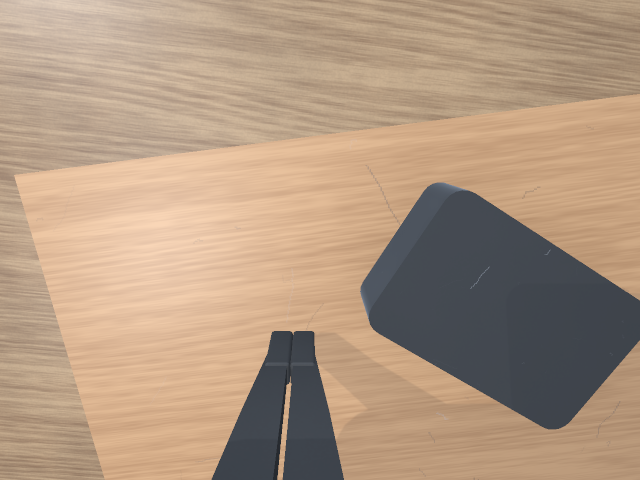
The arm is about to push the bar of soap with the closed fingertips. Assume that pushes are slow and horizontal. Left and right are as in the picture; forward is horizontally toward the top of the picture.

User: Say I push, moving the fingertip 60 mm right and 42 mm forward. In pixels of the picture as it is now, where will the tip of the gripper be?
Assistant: (458, 232)

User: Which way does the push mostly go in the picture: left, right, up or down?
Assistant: right

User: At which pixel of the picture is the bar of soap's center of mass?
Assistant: (495, 304)

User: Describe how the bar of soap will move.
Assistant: It slides, and turns clockwise by about 35° (seen from above).
